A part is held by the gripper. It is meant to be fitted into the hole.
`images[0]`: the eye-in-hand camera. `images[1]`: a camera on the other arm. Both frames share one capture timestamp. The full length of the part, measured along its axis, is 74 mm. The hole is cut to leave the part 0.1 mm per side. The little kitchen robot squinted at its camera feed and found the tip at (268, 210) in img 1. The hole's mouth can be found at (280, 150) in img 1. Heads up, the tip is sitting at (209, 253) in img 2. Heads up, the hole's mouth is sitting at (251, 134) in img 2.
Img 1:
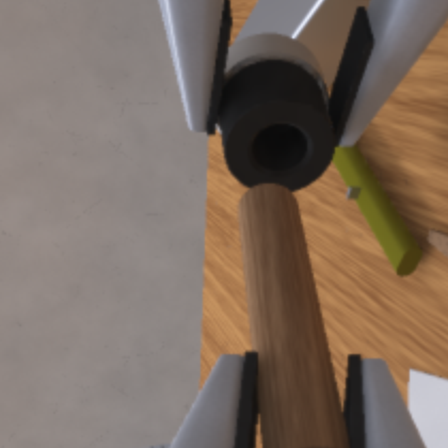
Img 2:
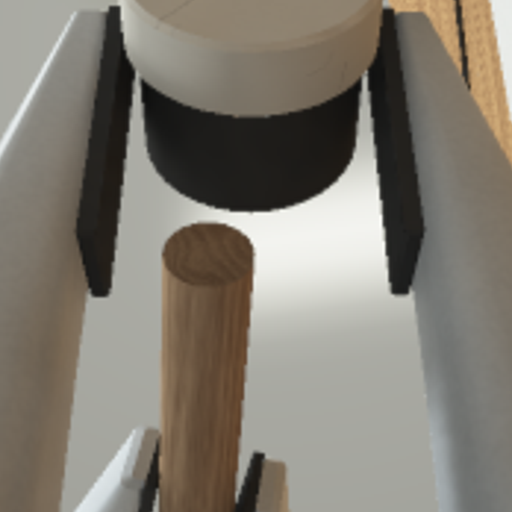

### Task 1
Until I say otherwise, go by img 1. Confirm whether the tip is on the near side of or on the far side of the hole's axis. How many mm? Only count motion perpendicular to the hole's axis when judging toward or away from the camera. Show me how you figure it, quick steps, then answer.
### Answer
Img 1: tip at (268, 210), hole at (280, 150)
Img 2: tip at (209, 253), hole at (251, 134)
Let g be the gap along the axis, d the offset away from img 1's camera, and s the offset to the right in img 1
s ≈ -5.7 mm
In img 1 it looks 12.2 mm out along the axis: 0.61 g + 0.79 d + 0.02 s = 12.2
In img 2 it looks 17.9 mm out along the axis: 0.71 g - 0.66 d + 0.23 s = 17.9
Solving: g = 24.2 mm, d = -3.1 mm
Final answer: Near side, 3.1 mm
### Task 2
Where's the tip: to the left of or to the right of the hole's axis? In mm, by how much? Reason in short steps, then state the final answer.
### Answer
Tip at (268, 210), hole at (280, 150)
Gap along the axis ≈ 24.1 mm
Pushed straight in, it lands at (256, 145)
Its miss has a component of 22.7 px left
Scale that way ≈ 3.98 px/mm
Offset = 22.7 / 3.98 = 5.7 mm
Final answer: Left, 5.7 mm
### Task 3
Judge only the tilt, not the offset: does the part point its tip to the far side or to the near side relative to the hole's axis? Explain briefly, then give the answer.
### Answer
Tip at (268, 210)
50 mm back along its center line: (293, 365)
If it were straight, that would be at (301, 389)
The difference has a component of 22.3 px to the near side
At about 3.09 px/mm, that's 22.3 / 3.09 = 7.2 mm
Its back end leans asin(7.2 / 50) = 8° that way, so its tip points to the far side
Final answer: Far side
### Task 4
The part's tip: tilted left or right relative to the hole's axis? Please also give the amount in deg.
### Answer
Right, 1°
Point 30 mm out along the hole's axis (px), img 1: (298, 232)
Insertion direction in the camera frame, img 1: [-0.17, -0.80, 0.58]
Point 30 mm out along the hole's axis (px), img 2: (250, 272)
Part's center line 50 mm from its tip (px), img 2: (199, 461)
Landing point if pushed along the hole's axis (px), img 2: (204, 139)
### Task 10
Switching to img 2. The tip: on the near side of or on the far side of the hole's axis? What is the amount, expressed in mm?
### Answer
Near side, 0.7 mm
